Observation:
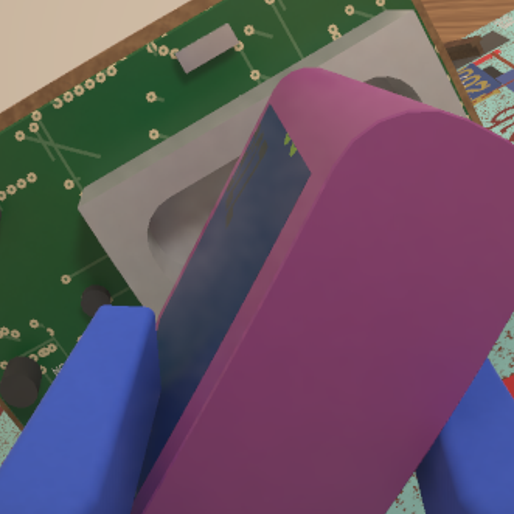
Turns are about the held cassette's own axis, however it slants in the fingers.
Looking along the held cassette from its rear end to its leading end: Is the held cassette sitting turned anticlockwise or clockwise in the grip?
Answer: clockwise
